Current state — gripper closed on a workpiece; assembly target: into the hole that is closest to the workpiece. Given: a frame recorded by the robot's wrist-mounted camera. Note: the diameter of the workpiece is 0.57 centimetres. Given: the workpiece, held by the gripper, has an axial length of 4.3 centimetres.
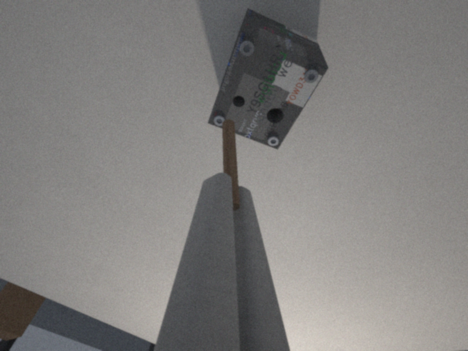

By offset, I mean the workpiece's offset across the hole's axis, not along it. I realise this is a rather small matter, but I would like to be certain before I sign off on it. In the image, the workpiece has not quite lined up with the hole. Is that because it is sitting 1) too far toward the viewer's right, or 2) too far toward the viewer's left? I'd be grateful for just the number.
2
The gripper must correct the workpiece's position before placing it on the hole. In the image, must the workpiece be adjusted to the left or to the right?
To the right
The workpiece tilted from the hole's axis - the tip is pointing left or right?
left
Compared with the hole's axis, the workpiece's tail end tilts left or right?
right
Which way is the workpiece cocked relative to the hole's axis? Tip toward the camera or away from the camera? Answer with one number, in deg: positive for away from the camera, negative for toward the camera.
-9
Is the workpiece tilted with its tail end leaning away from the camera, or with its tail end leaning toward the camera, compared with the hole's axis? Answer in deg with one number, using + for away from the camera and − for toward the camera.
9
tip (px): (228, 124)
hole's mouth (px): (238, 101)
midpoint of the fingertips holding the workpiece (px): (227, 185)
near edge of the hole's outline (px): (240, 95)
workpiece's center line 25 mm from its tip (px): (230, 167)
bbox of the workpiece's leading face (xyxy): [222, 119, 234, 128]
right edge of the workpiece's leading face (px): (234, 124)
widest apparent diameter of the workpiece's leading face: 13 px
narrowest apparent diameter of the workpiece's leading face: 9 px
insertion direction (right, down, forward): [0.11, -0.67, 0.73]
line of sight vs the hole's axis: 27°
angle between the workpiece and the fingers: 0°
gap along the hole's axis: 18 mm
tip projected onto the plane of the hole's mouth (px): (232, 105)
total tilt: 14°
